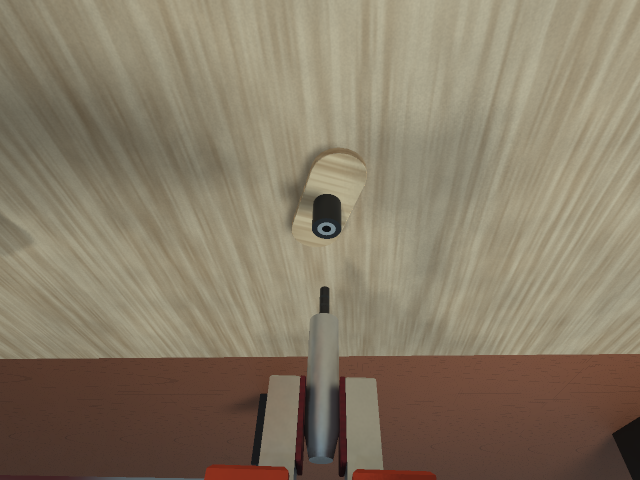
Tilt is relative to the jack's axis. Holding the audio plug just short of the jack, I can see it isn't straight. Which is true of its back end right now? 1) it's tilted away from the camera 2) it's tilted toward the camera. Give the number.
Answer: 2
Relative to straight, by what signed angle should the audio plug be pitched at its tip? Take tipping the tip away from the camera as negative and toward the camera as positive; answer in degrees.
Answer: +3°
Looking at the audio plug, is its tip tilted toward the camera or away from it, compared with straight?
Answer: away
